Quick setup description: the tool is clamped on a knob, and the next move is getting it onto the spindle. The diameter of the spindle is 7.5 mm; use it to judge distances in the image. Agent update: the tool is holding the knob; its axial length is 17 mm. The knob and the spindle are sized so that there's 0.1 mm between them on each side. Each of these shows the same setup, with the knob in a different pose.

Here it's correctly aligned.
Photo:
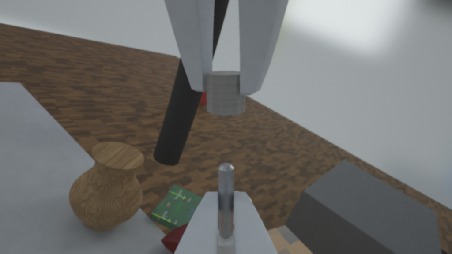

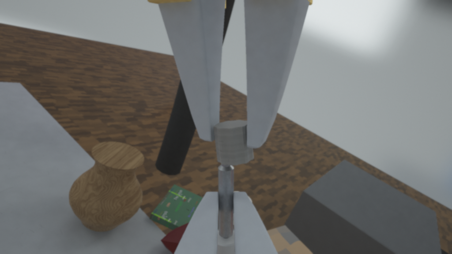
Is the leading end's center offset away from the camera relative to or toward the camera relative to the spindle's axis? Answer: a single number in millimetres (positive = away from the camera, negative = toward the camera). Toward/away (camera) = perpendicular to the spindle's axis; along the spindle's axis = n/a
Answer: -1.1
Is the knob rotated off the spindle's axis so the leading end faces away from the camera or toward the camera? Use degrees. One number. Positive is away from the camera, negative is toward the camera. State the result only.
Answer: -5
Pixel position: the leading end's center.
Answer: [235, 159]
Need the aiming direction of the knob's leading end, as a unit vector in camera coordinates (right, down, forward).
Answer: [0.10, 0.97, 0.22]

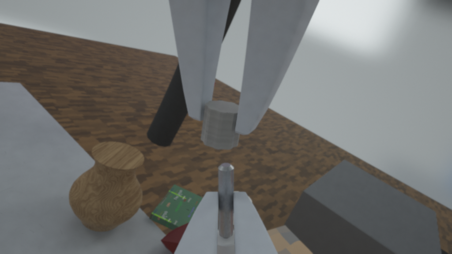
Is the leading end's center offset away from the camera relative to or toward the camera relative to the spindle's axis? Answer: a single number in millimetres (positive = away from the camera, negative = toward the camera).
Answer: -2.1
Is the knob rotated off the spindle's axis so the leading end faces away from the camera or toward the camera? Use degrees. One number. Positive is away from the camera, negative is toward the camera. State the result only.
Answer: 5
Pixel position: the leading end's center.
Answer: [219, 141]
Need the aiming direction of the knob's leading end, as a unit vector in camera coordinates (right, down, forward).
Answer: [-0.14, 0.92, 0.36]

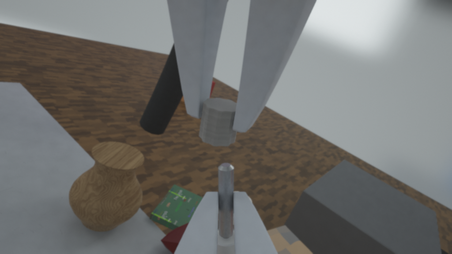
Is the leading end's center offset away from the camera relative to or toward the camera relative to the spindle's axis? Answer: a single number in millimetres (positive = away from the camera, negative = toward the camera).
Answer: 2.0
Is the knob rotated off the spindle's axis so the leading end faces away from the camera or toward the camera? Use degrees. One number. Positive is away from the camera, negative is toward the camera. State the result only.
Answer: 7
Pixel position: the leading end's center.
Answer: [217, 138]
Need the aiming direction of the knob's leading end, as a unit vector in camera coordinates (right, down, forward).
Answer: [-0.15, 0.90, 0.41]

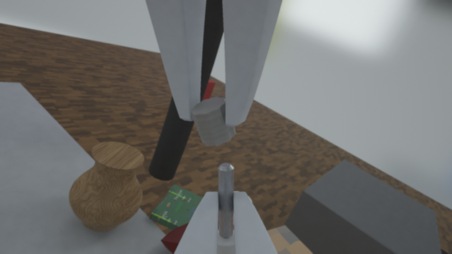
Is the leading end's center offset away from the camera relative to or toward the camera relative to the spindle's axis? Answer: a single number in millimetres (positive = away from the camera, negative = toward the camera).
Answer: 4.8
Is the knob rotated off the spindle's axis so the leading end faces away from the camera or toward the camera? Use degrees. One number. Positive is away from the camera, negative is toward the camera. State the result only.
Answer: 10
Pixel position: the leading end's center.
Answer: [219, 136]
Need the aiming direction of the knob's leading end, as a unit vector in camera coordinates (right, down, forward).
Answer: [0.29, 0.85, 0.45]

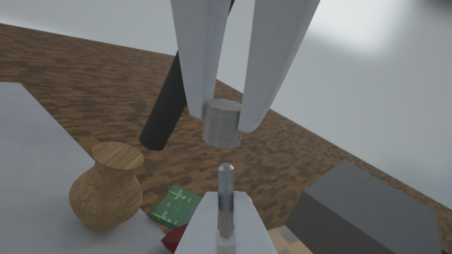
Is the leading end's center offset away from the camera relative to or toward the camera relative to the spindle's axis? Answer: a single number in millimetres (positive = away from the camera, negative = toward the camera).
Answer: -4.1
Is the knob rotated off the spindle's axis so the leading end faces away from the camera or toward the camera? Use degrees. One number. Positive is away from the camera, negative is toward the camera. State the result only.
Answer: 3
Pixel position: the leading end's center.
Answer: [221, 140]
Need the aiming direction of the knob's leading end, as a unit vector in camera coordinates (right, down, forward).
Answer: [-0.14, 0.93, 0.35]

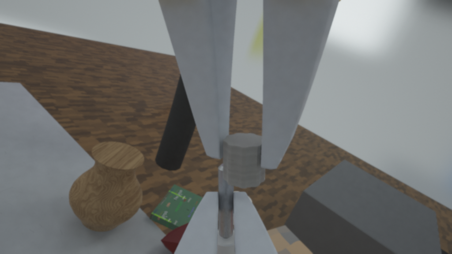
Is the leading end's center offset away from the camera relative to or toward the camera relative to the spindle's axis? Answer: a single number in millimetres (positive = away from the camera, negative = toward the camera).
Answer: -17.8
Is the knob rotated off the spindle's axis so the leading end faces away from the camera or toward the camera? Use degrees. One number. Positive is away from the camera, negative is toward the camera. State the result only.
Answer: 0
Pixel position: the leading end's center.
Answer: [243, 178]
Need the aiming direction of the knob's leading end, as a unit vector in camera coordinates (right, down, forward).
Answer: [0.00, 0.96, 0.30]

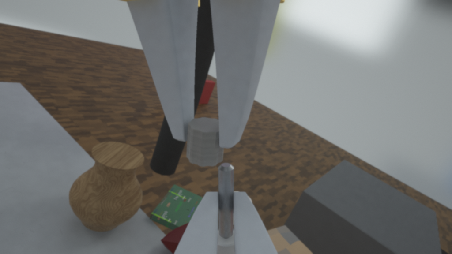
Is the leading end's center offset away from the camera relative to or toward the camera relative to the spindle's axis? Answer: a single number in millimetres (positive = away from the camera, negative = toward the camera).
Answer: -0.5
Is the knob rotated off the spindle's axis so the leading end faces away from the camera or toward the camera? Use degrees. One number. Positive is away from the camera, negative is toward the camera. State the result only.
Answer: 6
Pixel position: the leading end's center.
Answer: [204, 157]
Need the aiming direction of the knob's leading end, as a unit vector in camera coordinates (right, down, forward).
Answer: [-0.10, 0.91, 0.39]
